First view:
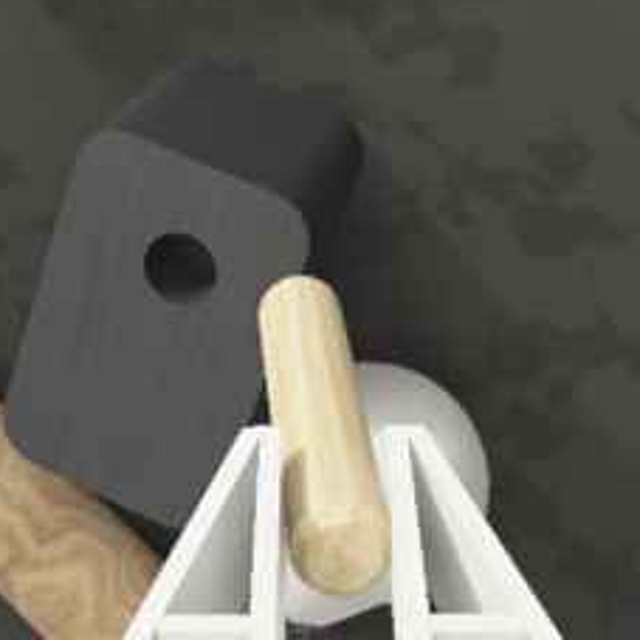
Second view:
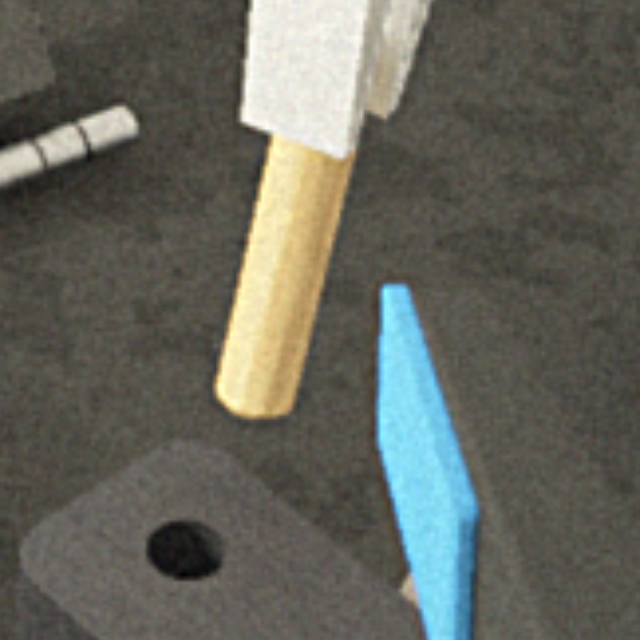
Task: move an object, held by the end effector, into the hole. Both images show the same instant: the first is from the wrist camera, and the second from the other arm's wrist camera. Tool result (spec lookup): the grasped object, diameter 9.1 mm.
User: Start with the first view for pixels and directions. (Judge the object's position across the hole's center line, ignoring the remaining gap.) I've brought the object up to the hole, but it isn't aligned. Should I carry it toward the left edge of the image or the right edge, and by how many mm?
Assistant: The left edge, 17 mm

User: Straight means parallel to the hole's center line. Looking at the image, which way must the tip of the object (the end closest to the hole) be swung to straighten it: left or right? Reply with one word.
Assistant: right

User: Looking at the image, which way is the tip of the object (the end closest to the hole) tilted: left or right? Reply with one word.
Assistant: left

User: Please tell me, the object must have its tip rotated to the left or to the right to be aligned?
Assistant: To the right.
